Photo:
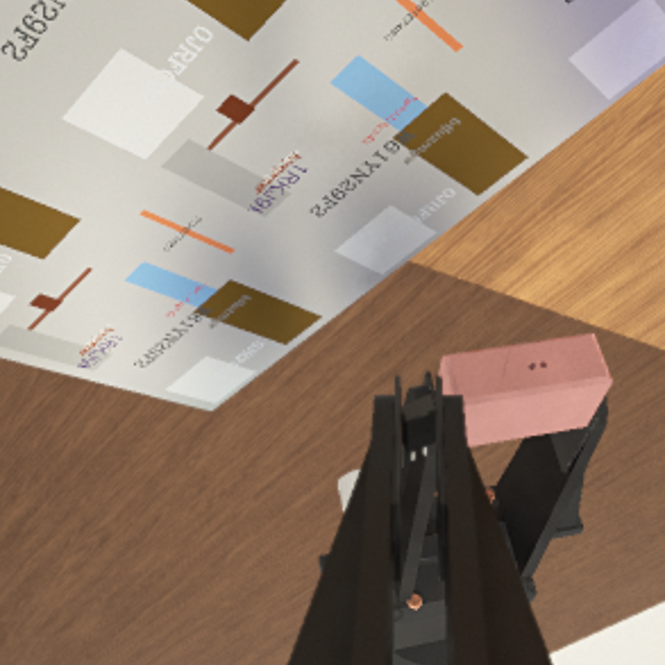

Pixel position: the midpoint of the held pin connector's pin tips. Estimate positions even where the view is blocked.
(418, 455)
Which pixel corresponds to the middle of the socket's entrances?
(537, 365)
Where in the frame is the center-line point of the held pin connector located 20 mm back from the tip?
(418, 409)
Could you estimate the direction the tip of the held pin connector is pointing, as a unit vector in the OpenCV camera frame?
[0.00, 0.48, 0.88]
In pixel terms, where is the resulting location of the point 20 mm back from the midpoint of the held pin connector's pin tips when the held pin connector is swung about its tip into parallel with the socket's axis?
(429, 407)
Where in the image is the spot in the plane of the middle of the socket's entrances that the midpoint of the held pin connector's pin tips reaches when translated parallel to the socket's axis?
(417, 459)
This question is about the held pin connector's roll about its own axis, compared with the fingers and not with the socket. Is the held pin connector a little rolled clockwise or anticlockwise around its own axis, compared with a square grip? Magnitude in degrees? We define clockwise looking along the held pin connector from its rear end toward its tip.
Unclear from this view: somewhere between 6 deg clockwise and 33 deg anticlockwise. A closer look or another angle would help.
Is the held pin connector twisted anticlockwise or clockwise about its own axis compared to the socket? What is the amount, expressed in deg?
Hard to tell from this view: somewhere between 1 deg anticlockwise and 39 deg anticlockwise. A closer look or another angle would help.
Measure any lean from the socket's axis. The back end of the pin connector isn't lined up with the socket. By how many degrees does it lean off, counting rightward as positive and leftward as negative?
-5°
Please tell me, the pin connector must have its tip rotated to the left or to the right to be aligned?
To the left.
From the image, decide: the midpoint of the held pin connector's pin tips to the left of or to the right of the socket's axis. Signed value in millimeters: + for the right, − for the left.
-17
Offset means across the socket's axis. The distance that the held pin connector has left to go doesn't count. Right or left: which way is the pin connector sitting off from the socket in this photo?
left
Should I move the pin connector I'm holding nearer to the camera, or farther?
I should move it farther.
